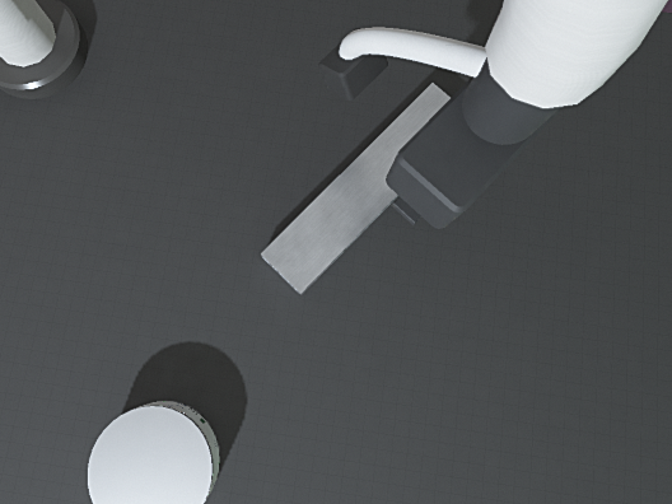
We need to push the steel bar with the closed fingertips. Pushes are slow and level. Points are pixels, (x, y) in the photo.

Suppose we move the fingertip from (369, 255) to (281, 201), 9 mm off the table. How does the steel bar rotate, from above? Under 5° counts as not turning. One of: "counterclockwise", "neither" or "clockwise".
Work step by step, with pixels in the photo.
In the photo, it goes mostly left.
The center of mass is at (368, 187).
The push's line passes below the center of mass.
Pushing left, below the center of mass, turns it clockwise.
Answer: clockwise
